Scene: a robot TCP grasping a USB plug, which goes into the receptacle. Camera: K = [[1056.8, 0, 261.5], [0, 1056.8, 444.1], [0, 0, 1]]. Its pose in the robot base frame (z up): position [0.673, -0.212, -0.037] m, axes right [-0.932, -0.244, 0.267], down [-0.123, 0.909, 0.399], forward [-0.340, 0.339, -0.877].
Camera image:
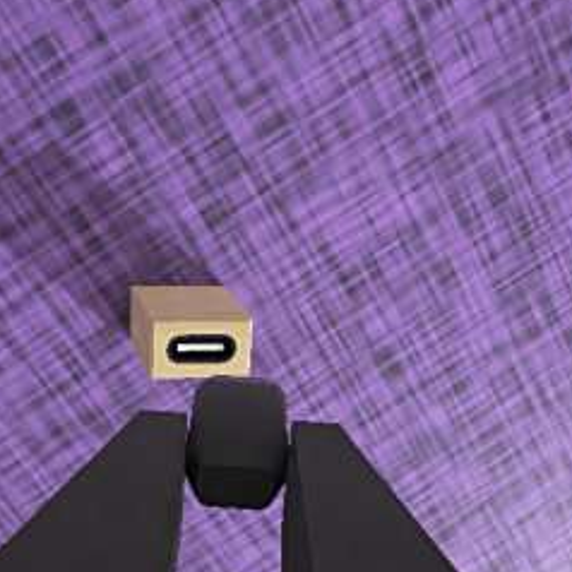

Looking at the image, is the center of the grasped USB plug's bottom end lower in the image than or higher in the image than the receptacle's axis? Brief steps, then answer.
Leading end at (240, 385), receptacle at (201, 349)
Gap along the axis ≈ 21.4 mm
Pushed straight in, it lands at (202, 331)
Its miss has a component of 17.4 px toward the top of the picture
Scale that way ≈ 6.76 px/mm
Offset = 17.4 / 6.76 = 2.6 mm
=> higher
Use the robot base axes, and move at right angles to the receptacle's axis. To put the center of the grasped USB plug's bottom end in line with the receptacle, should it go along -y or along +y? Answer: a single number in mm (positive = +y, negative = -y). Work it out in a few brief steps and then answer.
Move right ≈ -0.2 mm, along [-0.97, -0.25, 0.00]
Move toward the bottom of the picture ≈ 2.6 mm, along [-0.25, 0.97, 0.00]
y: -0.2 × -0.25 + 2.6 × 0.97 = 2.6 mm
=> 2.6
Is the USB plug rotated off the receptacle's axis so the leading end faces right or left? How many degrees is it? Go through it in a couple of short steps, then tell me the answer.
Leading end at (240, 385)
20 mm back along its center line: (237, 450)
If it were straight, that would be at (287, 451)
The difference has a component of 49.1 px left
At about 9.2 px/mm, that's 49.1 / 9.2 = 5.3 mm
Its rear end leans asin(5.3 / 20) = 15° that way, so its leading end points right
=> right, 15 degrees
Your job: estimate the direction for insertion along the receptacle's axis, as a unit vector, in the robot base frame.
[0.00, 0.00, -1.00]
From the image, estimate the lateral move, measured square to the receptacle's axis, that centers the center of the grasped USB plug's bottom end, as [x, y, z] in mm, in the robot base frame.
[-0.5, 2.5, 0.0]
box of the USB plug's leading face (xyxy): [207, 373, 274, 396]
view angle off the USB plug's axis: 20 degrees
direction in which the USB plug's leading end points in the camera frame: [0.00, -0.40, 0.92]
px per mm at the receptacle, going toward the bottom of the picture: 6.7
